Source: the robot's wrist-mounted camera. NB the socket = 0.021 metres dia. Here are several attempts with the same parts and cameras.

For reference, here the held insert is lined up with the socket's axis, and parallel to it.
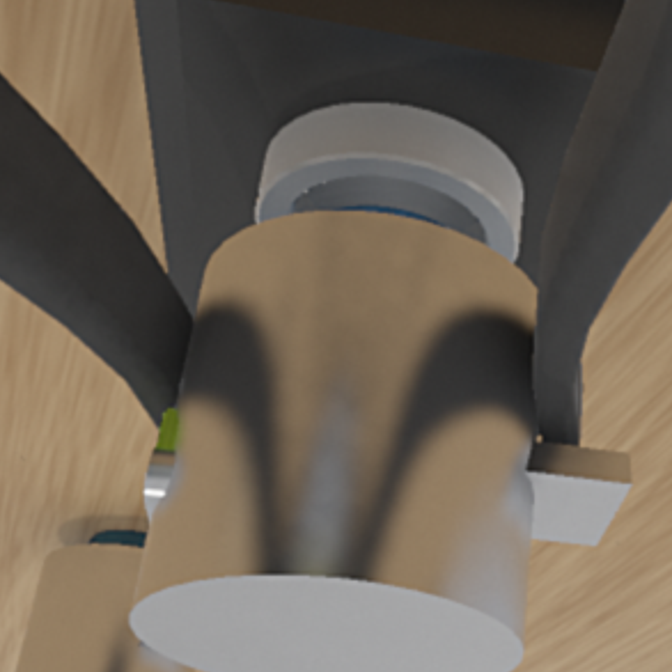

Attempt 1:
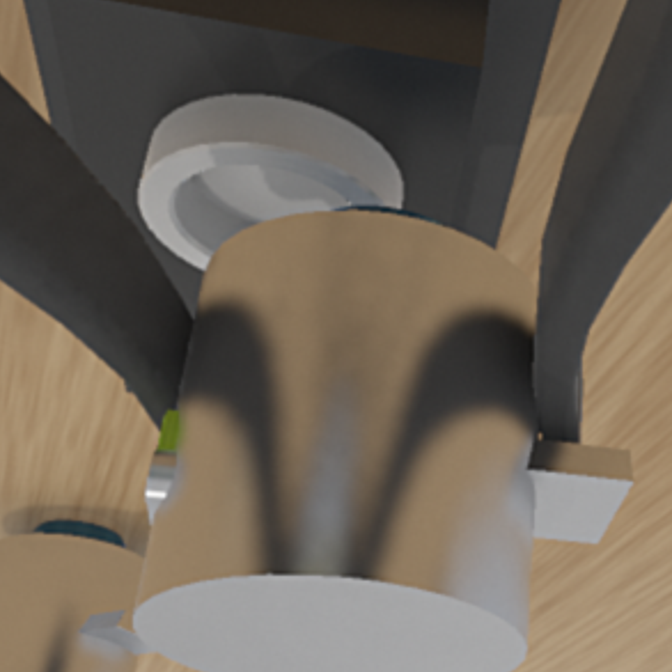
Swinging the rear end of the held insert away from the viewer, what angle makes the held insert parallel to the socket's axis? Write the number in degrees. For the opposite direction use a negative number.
0.1
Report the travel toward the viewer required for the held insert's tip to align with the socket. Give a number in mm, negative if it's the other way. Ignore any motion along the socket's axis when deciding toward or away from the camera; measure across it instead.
-7.8

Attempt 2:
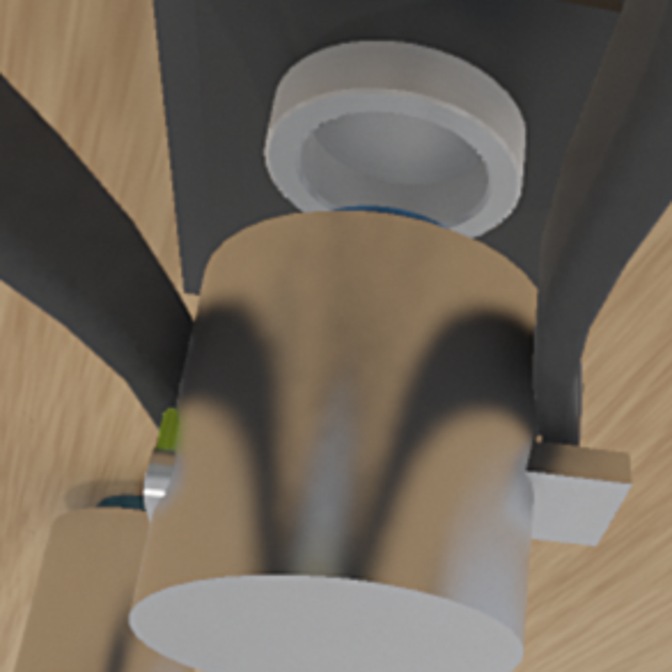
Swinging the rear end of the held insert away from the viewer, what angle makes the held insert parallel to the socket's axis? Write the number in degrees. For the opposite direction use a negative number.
0.0
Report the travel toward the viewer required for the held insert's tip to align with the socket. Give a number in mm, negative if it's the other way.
0.2

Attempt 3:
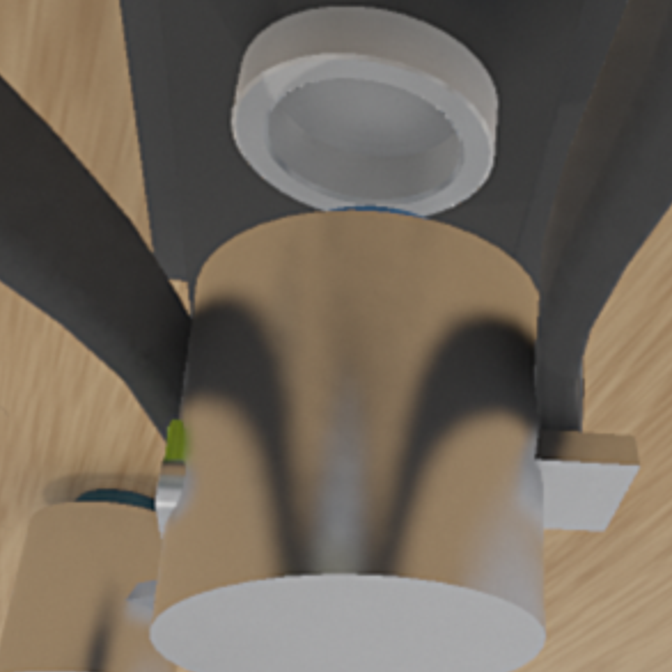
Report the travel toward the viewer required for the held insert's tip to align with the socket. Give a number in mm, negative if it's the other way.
3.2

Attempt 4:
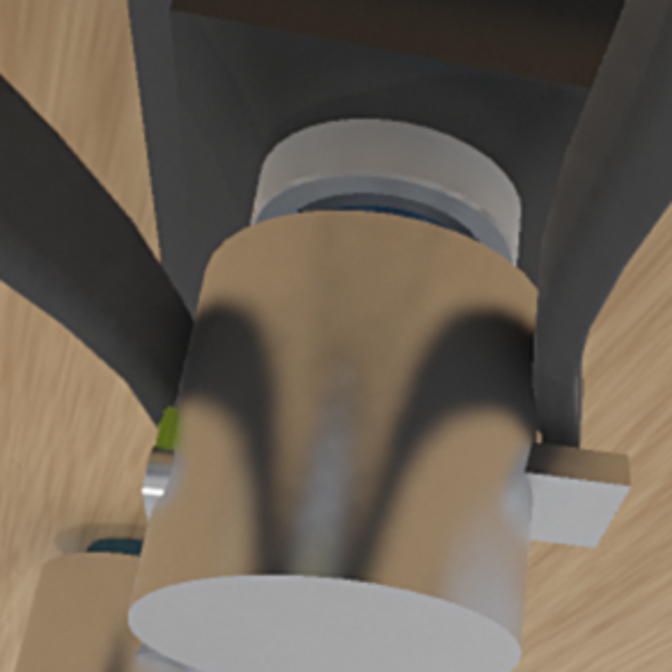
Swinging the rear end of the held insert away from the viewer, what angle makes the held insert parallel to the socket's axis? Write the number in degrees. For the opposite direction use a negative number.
-0.1
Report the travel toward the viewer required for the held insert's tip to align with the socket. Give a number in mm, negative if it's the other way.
0.1

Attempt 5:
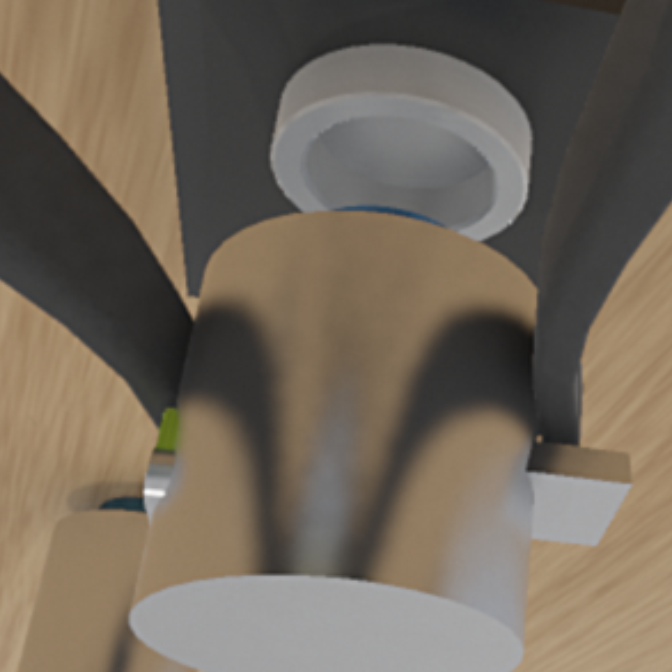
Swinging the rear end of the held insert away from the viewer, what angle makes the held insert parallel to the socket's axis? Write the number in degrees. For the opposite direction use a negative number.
0.0
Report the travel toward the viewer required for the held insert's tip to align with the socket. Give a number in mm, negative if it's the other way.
0.4
